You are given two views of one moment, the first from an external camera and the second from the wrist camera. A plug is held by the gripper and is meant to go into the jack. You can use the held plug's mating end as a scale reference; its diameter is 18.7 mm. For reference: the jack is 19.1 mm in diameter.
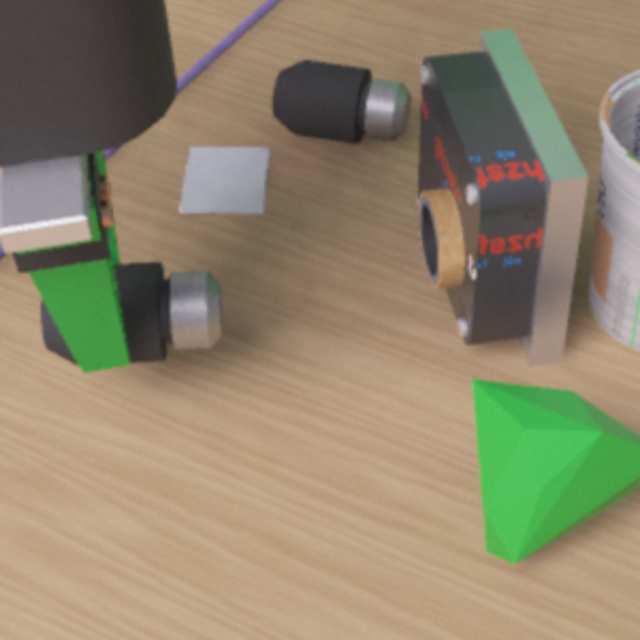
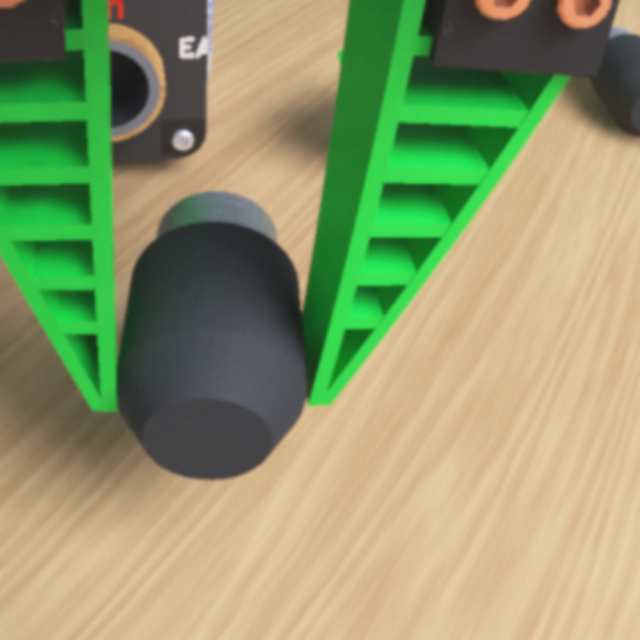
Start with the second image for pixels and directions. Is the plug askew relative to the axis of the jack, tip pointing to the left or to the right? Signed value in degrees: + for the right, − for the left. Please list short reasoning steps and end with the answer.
Tip at x=217, y=230
30 mm back along its center line: x=210, y=371
If it were straight, that would be at x=238, y=370
The difference has a component of 27.8 px to the left
At about 7.74 px/mm, that's 27.8 / 7.74 = 3.6 mm
Its back end leans asin(3.6 / 30) = 7° that way, so its tip points to the right
=> 7
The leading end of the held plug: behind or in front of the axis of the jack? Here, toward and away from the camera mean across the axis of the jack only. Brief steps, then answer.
The second image: tip at x=217, y=230, jack at x=104, y=90
The first image: tip at x=220, y=308, jack at x=429, y=240
Let g be the gap along the axis, d the offset away from the second image's camera, and s the offset to the right in the second image
s ≈ 18.5 mm
In the second image it looks 21.1 mm out along the axis: 0.45 g + 0.89 d - 0.1 s = 21.1
In the first image it looks 52.2 mm out along the axis: 0.98 g + 0.12 d - 0.15 s = 52.2
Solving: g = 56.4 mm, d = -2.7 mm
=> In front
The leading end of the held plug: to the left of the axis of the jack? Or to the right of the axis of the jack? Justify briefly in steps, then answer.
Tip at x=217, y=230, jack at x=104, y=90
Gap along the axis ≈ 56.3 mm
Pushed straight in, it lands at x=190, y=72
Its miss has a component of 87.2 px to the right
Scale that way ≈ 4.72 px/mm
Offset = 87.2 / 4.72 = 18.5 mm
=> Right
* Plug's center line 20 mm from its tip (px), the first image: x=137, y=312
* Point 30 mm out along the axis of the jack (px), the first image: x=315, y=254
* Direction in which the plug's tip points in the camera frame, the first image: [1.00, -0.05, 0.06]
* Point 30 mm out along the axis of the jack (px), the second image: x=102, y=164
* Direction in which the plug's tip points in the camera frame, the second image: [0.10, -0.66, 0.74]
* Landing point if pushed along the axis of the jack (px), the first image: x=446, y=278
